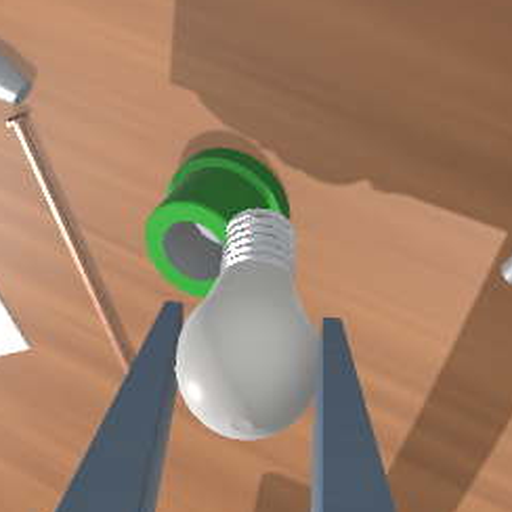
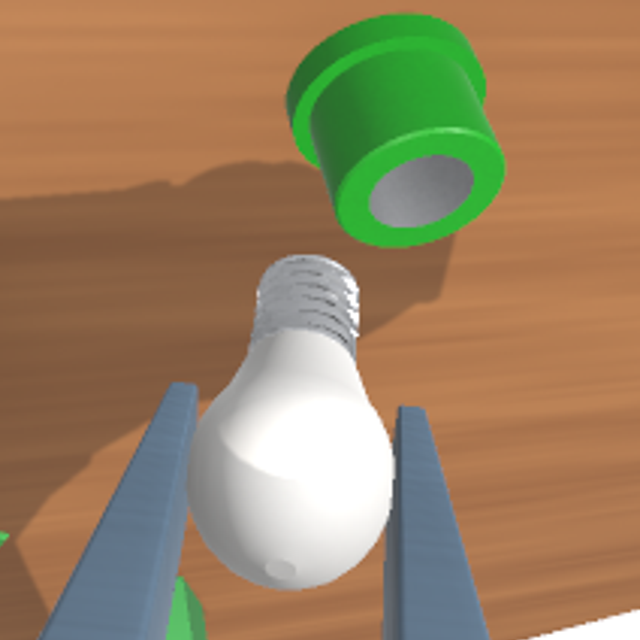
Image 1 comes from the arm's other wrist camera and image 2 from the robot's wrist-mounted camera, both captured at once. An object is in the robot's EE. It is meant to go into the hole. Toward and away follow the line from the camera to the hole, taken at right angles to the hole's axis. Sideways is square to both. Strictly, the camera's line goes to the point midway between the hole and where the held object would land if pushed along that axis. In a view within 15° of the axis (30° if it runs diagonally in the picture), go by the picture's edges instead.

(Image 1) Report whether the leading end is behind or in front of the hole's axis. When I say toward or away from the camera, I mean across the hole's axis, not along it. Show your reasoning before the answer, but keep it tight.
Image 1: leading end at (261, 232), hole at (193, 251)
Image 2: leading end at (309, 289), hole at (421, 192)
Let g be the gap along the axis, d the offset away from image 1's camera, and s the offset to the right in image 1
s ≈ 7.4 mm
In image 1 it looks -9.3 mm out along the axis: 0.69 g + 0.73 d - 0.02 s = -9.3
In image 2 it looks 5.7 mm out along the axis: 0.81 g - 0.41 d - 0.42 s = 5.7
Solving: g = 3.1 mm, d = -15.4 mm
So: In front
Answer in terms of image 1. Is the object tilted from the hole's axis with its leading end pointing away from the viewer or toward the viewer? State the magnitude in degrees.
1° toward
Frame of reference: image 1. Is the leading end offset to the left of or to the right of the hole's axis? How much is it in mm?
7.4 mm right
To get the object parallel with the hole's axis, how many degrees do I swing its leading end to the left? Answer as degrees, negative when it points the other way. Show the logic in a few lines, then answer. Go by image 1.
Leading end at (261, 232)
30 mm back along its center line: (245, 389)
If it were straight, that would be at (180, 350)
The difference has a component of 76.3 px to the right
At about 7.41 px/mm, that's 76.3 / 7.41 = 10.3 mm
Its rear end leans asin(10.3 / 30) = 20° that way, so its leading end points to the left
So: -20
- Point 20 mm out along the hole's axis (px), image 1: (139, 320)
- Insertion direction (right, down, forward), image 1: [0.37, -0.34, 0.86]
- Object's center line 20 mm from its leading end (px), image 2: (294, 430)
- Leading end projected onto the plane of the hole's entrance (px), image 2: (303, 267)
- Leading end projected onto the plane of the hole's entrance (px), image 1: (268, 222)
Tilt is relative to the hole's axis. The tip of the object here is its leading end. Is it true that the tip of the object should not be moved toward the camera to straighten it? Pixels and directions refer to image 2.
No
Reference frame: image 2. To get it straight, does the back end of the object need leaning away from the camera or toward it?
Away from the camera
